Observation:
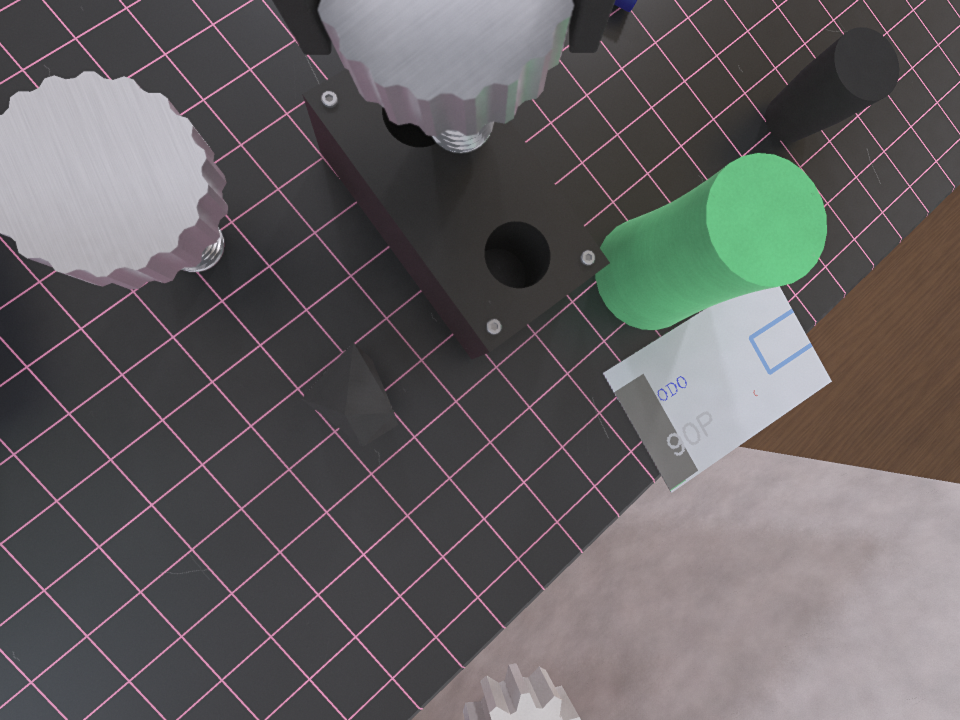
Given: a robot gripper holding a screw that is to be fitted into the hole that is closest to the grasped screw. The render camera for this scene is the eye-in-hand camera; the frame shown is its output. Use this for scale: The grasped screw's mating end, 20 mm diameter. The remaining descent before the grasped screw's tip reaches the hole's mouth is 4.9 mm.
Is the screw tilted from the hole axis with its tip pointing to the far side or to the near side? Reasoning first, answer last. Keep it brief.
If it were straight, the screw would be seen about 30° from end-on
It's seen about 26° from end-on
Its upper end leans 30 - 26 = 4° to the near side, so its tip points to the far side
=> Far side
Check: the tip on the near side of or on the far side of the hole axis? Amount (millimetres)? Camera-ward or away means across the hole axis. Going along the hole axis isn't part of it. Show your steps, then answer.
Tip at [460, 121], hole at [417, 113]
Gap along the axis ≈ 4.9 mm
Pushed straight in, it lands at [458, 129]
Its miss has a component of 6.2 px to the near side
Scale that way ≈ 3.18 px/mm
Offset = 6.2 / 3.18 = 1.9 mm
=> 1.9 mm to the near side
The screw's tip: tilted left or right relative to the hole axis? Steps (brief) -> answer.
Tip at [460, 121]
30 mm back along its center line: [454, 59]
If it were straight, that would be at [477, 53]
The difference has a component of 21.7 px left
At about 4.32 px/mm, that's 21.7 / 4.32 = 5.0 mm
Its upper end leans asin(5.0 / 30) = 10° that way, so its tip points right
=> Right
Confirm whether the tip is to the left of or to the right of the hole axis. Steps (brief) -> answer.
Tip at [460, 121], hole at [417, 113]
Gap along the axis ≈ 4.9 mm
Pushed straight in, it lands at [458, 129]
Its miss has a component of 43.6 px right
Scale that way ≈ 3.36 px/mm
Offset = 43.6 / 3.36 = 13.0 mm
=> Right
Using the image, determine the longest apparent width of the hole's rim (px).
72
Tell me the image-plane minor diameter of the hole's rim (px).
65
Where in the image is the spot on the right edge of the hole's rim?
[451, 121]
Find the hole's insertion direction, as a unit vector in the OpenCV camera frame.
[-0.17, 0.06, 0.98]
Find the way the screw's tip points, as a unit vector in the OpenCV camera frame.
[0.01, 0.00, 1.00]
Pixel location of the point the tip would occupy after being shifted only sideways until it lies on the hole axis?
[418, 104]
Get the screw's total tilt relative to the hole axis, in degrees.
11
